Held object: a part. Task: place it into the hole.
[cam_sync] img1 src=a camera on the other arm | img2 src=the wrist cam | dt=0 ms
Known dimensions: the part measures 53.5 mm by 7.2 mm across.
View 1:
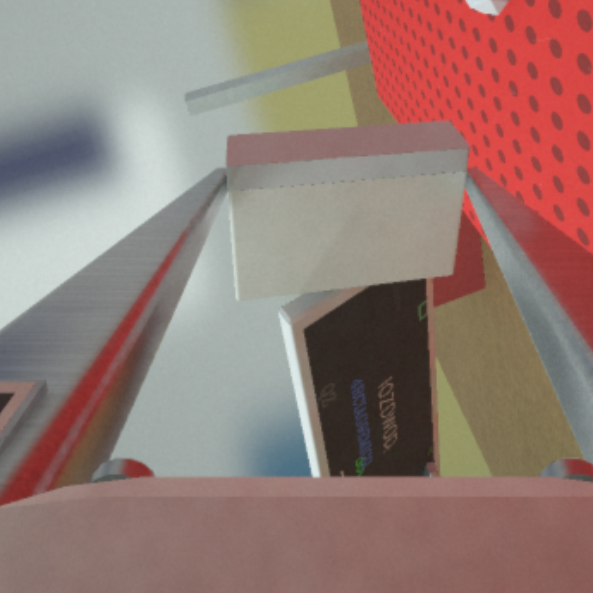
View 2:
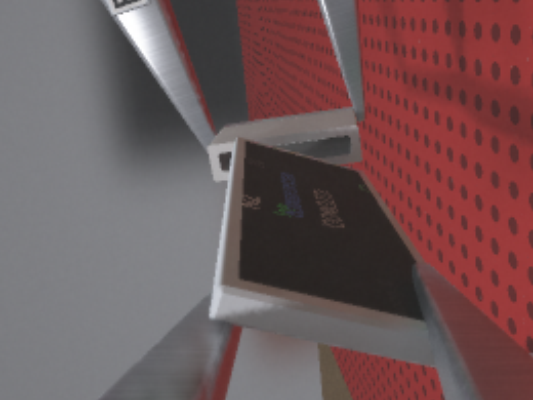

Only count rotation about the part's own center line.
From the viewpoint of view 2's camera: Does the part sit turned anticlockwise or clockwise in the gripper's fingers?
clockwise
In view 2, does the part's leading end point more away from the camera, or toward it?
away
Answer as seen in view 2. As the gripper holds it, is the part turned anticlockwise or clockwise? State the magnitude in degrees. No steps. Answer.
18° clockwise
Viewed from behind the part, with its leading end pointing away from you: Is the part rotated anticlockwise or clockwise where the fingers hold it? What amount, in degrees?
18° clockwise
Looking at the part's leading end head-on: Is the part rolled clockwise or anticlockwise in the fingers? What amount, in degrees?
18° anticlockwise
